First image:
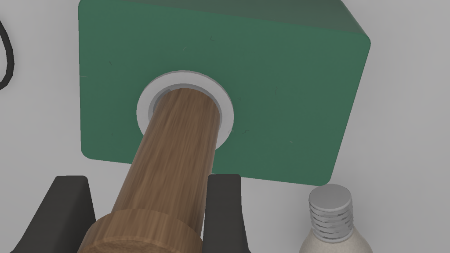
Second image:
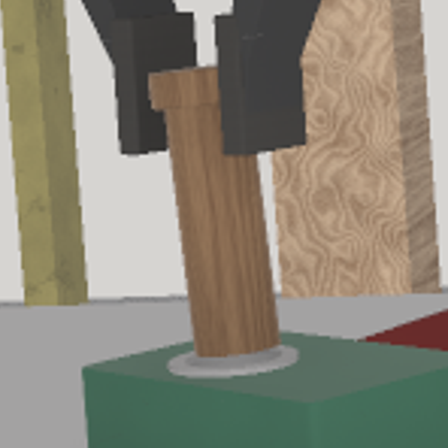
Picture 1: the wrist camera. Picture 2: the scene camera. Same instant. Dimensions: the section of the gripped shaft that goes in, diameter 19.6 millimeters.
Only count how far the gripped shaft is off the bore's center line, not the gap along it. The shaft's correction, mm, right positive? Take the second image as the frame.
-1.2 mm
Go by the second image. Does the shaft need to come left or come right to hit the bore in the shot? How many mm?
Left, 1.2 mm
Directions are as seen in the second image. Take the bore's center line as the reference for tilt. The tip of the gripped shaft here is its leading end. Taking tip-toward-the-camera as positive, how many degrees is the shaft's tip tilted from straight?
2.1 degrees
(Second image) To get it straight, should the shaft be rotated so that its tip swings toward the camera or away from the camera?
Away from the camera
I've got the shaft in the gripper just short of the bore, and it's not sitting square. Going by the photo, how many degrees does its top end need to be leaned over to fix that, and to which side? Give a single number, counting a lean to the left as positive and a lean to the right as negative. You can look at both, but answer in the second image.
-2.8°
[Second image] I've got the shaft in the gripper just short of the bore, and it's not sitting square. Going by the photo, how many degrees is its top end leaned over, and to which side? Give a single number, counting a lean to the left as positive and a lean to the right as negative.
2.8°
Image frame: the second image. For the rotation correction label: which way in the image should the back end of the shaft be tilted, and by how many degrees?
Right, 2.8°
